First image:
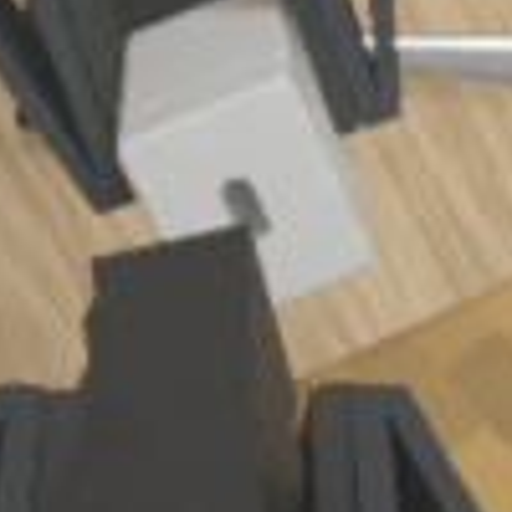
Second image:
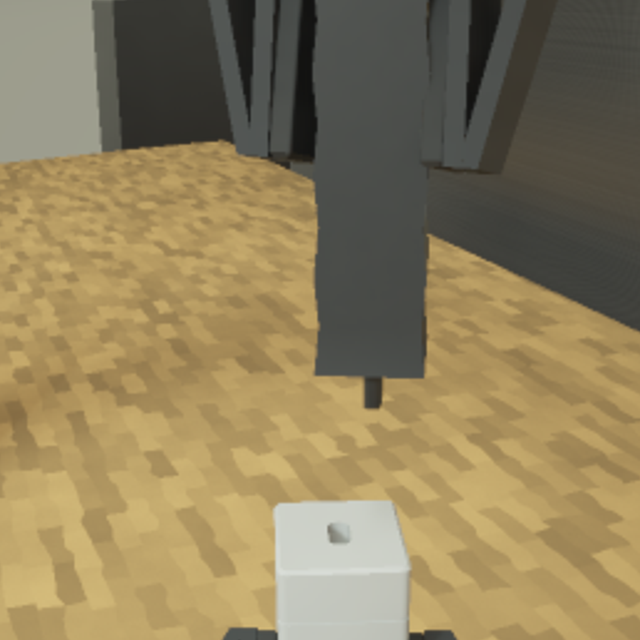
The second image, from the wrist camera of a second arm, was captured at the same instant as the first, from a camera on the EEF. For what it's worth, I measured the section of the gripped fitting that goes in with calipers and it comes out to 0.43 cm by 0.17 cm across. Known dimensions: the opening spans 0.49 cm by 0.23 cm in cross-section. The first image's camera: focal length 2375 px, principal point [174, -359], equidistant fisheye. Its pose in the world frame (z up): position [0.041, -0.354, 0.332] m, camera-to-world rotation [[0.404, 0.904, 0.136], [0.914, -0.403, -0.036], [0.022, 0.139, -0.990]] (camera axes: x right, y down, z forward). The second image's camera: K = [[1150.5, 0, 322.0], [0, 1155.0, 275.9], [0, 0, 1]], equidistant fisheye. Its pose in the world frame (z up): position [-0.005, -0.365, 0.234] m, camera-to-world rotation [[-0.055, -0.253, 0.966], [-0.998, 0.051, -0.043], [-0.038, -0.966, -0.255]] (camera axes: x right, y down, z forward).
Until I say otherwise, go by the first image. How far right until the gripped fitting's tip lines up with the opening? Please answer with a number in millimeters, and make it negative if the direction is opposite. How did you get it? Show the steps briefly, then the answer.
Tip at [195, 298], opening at [245, 209]
Gap along the axis ≈ 14.7 mm
Pushed straight in, it lands at [195, 209]
Its miss has a component of 50.1 px left
Scale that way ≈ 14.69 px/mm
Offset = 50.1 / 14.69 = 3.4 mm
Answer: 3.4

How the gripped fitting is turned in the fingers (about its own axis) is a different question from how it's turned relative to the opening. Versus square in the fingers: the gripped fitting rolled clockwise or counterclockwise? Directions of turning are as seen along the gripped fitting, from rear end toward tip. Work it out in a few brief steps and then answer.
Across its tip, its midline runs from [181, 301] to [208, 295]
Square in the fingers, that would run from [181, 298] to [208, 298]
So it's rolled about 14° counterclockwise
Answer: Counterclockwise

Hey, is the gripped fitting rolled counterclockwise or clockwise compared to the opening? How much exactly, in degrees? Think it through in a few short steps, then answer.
Across its tip, its midline runs from [181, 301] to [208, 295]
Matched to the opening, that would run from [182, 303] to [207, 293]
So it's rolled about 9° clockwise
Answer: Clockwise, 9 deg
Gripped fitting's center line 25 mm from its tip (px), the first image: [194, 491]
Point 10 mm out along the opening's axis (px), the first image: [248, 268]
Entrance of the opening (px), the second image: [339, 533]
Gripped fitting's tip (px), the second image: [373, 402]
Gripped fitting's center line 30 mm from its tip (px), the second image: [375, 85]
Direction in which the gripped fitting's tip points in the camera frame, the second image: [0.00, 0.97, 0.26]
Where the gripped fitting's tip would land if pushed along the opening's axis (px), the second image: [371, 538]

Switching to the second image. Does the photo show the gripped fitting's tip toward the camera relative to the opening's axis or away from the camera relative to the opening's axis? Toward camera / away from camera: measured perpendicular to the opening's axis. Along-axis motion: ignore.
Toward

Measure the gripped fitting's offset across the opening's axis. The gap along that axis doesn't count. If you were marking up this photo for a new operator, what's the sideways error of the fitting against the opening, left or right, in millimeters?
Right, 3.2 mm

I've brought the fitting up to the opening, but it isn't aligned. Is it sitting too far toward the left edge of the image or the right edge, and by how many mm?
The right edge, 3.2 mm
